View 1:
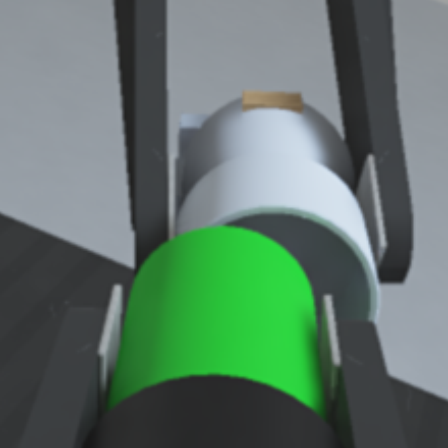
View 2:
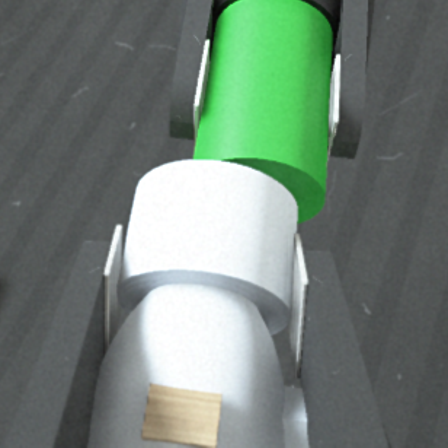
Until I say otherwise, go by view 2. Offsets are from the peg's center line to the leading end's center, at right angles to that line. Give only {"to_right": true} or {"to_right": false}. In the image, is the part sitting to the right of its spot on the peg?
{"to_right": false}
